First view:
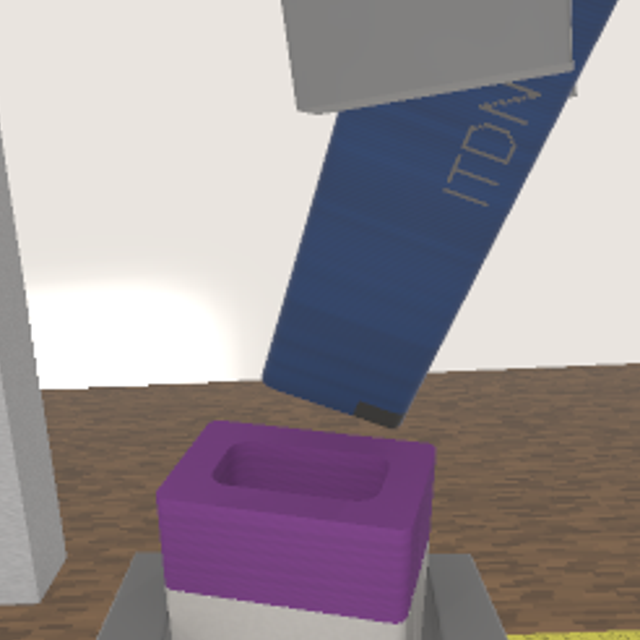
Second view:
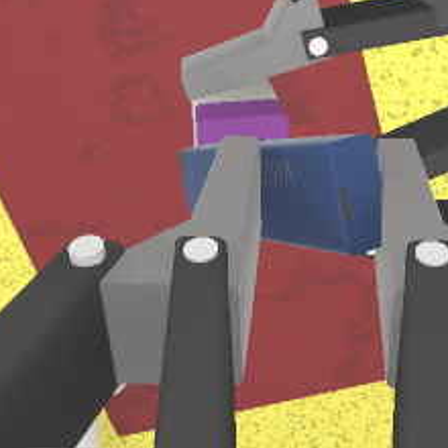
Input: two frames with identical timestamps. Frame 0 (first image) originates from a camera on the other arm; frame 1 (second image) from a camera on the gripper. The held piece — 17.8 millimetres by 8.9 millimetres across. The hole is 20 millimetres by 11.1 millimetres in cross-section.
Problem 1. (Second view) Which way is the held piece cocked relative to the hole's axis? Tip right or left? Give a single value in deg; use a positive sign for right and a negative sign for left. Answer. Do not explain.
-24

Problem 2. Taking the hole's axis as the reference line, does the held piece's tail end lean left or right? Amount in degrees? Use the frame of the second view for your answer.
Right, 24°

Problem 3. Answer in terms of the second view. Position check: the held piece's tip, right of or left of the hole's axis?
Left
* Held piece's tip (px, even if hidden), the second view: [202, 185]
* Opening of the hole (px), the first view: [301, 469]

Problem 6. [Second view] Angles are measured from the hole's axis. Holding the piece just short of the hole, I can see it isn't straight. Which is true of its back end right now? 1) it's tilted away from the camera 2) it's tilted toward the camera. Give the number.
2

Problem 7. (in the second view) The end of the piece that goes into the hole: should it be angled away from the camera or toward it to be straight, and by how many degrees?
Toward the camera, 18°

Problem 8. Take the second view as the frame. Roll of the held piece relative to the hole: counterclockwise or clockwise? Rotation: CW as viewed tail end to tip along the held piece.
Counterclockwise

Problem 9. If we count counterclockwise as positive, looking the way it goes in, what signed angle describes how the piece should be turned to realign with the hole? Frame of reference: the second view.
-4°
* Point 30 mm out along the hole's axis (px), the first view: [298, 206]
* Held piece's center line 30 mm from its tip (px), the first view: [414, 184]
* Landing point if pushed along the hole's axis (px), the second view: [201, 173]
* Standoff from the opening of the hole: 6.7 mm
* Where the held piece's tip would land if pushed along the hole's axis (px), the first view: [335, 433]

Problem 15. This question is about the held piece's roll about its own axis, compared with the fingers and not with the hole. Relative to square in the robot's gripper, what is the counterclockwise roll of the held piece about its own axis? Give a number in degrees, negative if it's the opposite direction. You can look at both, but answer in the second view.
14
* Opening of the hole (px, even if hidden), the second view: [245, 177]

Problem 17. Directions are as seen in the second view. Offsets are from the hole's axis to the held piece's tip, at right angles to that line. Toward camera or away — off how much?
3.2 mm toward the camera.
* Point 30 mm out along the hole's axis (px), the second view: [262, 237]
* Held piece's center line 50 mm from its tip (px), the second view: [323, 192]
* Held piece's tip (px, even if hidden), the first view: [336, 383]
